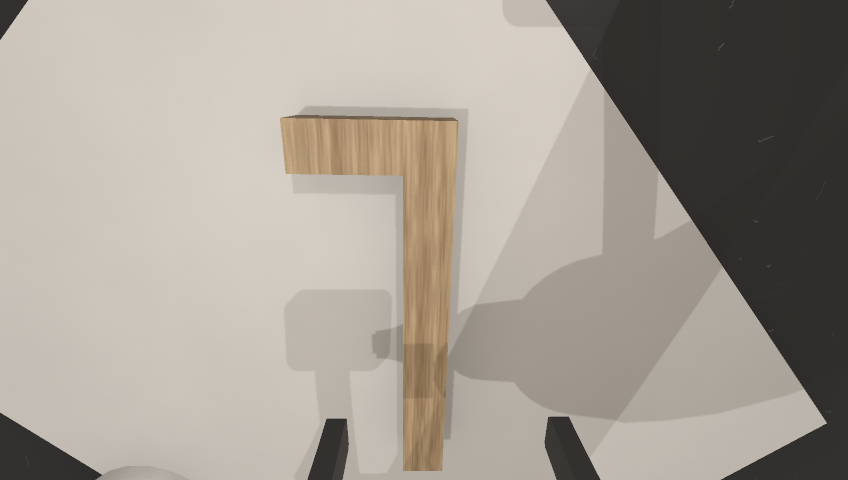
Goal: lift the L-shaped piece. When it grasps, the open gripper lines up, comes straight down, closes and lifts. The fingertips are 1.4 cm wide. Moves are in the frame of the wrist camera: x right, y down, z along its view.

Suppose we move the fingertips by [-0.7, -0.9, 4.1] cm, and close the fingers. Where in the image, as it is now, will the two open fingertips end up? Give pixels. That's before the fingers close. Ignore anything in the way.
[348, 367] and [501, 366]

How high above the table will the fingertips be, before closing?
0.8 cm

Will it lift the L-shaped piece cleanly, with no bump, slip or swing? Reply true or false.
true

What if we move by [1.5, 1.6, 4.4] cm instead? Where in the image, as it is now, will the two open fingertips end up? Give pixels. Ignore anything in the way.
[399, 418] and [550, 417]

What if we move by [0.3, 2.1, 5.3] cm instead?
[375, 420] and [518, 419]
